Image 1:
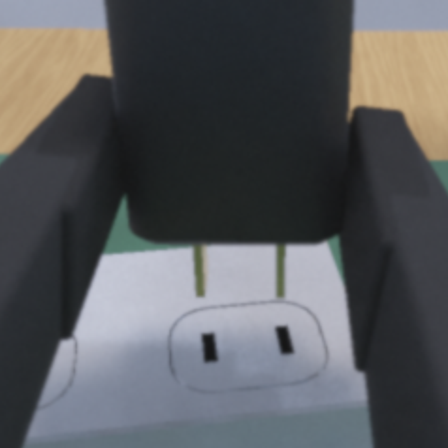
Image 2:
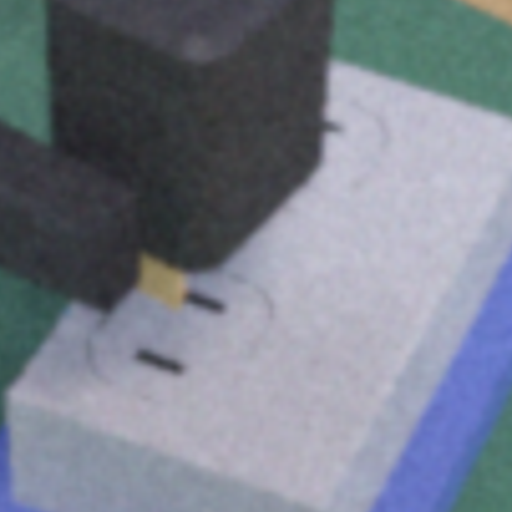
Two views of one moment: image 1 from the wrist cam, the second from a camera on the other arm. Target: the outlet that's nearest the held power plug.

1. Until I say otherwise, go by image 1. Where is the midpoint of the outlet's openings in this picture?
(247, 343)
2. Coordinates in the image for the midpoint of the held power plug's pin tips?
(241, 287)
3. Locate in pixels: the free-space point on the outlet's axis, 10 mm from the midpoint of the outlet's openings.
(246, 296)
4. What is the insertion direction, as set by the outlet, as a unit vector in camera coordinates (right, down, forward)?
[0.01, 0.88, 0.47]
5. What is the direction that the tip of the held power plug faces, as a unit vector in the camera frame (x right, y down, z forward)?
[0.02, 0.88, 0.47]
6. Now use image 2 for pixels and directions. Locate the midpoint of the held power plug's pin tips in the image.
(188, 271)
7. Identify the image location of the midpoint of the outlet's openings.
(181, 331)
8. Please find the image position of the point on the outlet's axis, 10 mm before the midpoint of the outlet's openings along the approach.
(181, 280)
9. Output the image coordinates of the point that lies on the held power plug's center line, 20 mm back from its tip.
(190, 162)
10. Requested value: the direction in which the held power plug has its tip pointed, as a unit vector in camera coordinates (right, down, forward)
[-0.12, 0.71, 0.69]
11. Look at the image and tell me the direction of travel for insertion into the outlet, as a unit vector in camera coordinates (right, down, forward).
[-0.12, 0.71, 0.69]
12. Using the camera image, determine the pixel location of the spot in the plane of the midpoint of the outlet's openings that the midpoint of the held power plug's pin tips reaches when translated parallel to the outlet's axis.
(187, 329)
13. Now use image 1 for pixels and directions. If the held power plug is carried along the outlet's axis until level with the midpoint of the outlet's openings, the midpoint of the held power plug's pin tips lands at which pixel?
(242, 341)
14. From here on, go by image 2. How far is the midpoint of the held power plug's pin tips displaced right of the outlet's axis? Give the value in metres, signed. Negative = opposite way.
0.0009
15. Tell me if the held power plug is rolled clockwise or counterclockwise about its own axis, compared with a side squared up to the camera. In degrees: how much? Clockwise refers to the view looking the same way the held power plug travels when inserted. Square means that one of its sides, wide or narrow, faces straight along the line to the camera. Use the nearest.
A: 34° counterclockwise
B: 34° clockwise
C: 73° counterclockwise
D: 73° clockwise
B
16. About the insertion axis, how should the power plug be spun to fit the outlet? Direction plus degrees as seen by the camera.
CCW 9°
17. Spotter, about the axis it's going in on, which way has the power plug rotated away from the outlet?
Clockwise
